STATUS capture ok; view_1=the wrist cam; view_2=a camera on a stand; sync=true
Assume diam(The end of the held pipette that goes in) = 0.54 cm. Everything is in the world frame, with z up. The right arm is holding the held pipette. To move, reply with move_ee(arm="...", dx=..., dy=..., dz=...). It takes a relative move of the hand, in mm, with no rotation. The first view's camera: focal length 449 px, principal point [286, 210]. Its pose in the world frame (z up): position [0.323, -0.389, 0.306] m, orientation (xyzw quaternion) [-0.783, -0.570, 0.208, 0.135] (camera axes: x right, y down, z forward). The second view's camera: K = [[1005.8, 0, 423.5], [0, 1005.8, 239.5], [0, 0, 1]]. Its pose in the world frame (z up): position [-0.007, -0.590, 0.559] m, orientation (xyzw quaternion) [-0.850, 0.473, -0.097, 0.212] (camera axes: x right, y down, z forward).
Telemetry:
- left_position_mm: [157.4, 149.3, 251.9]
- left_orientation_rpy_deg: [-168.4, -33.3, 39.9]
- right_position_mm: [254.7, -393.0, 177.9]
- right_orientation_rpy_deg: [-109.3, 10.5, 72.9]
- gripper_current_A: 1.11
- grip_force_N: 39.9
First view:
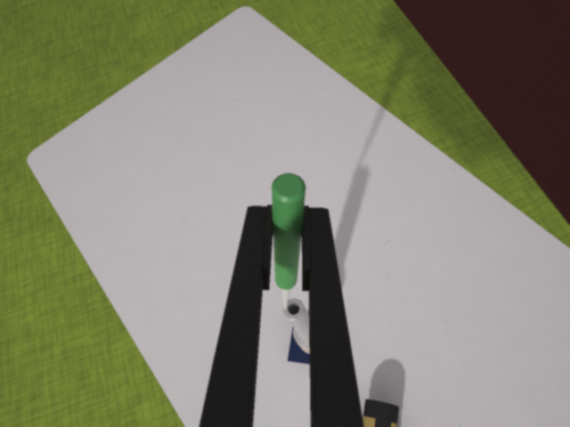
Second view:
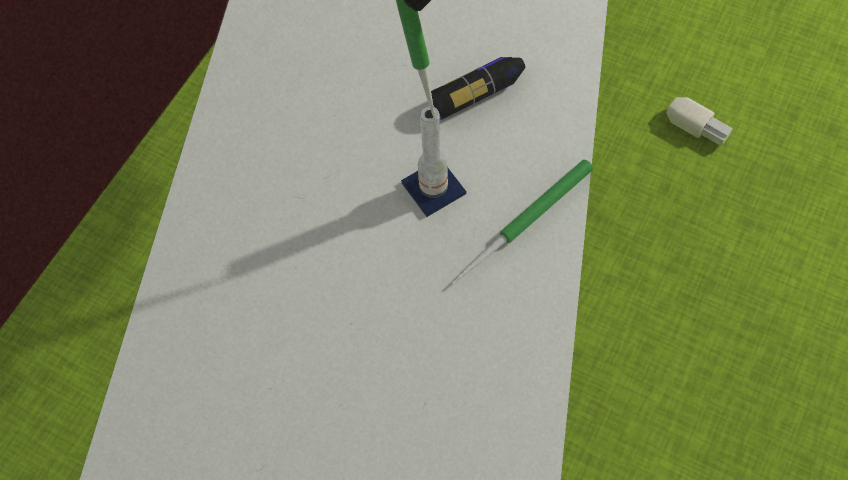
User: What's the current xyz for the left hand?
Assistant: [157.4, 149.3, 251.9]
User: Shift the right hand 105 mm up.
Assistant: move_ee(arm="right", dx=0.0, dy=0.0, dz=105.0)
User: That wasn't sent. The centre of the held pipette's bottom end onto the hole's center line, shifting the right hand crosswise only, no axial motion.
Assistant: move_ee(arm="right", dx=1.3, dy=4.1, dz=0.0)
